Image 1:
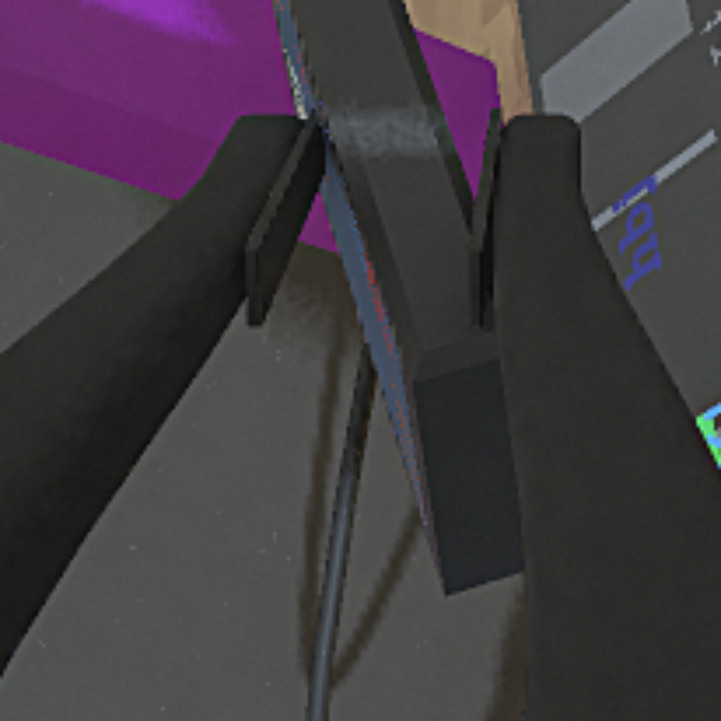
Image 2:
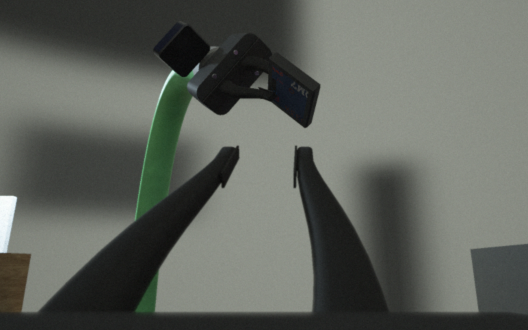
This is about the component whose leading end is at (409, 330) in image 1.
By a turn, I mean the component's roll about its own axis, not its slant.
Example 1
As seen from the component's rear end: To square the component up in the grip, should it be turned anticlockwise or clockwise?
Clockwise
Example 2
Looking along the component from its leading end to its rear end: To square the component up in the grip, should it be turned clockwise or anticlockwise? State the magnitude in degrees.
Anticlockwise, 18°
